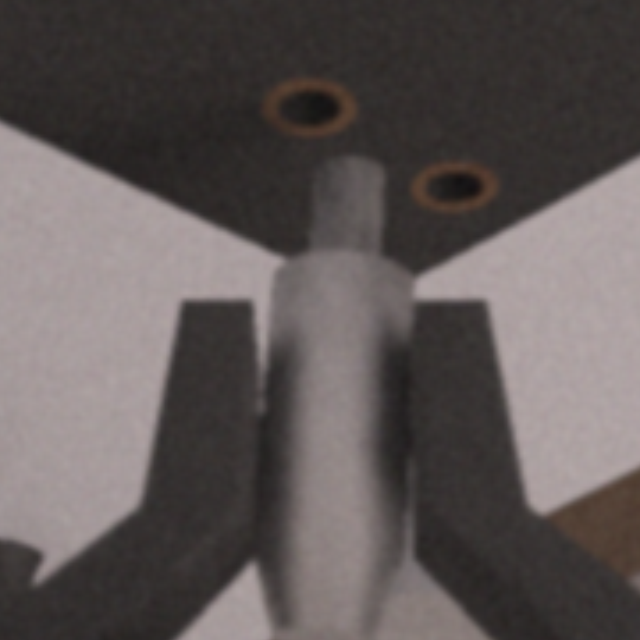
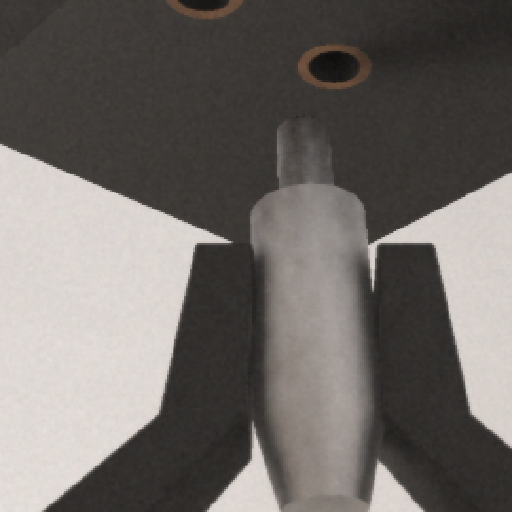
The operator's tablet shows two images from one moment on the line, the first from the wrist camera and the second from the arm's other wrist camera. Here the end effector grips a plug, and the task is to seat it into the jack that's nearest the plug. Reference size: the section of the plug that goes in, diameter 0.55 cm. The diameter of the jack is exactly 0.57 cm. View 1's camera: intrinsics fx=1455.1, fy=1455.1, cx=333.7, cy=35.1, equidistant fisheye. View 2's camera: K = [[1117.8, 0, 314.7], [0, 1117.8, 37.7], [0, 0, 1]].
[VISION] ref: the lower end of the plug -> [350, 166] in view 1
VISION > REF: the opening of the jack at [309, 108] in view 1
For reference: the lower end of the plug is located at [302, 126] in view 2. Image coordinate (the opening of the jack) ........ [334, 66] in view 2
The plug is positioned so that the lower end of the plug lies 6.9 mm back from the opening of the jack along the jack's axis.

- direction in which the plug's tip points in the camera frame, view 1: [0.05, -0.80, 0.60]
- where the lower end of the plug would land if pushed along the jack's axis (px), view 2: [303, 73]
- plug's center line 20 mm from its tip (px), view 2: [312, 298]
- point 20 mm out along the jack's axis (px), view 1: [307, 313]
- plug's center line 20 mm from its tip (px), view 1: [337, 390]
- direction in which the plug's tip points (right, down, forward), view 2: [-0.05, -0.75, 0.66]

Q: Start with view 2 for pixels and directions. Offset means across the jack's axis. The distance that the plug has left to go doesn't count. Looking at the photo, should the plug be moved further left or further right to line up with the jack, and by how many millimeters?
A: Further right, 3.4 mm

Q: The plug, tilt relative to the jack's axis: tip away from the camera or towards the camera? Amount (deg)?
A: 3° away

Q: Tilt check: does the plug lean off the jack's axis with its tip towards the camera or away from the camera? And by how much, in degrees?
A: 3° away
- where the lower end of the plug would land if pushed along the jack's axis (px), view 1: [349, 99]

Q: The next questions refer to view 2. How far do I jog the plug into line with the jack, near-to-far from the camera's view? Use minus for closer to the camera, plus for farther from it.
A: -1.2 mm

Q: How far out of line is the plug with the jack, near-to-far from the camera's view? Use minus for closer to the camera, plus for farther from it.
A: +1.2 mm

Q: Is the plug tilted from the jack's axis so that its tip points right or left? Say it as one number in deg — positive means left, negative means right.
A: 3

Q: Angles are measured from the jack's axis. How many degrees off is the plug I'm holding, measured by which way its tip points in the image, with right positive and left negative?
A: -3°
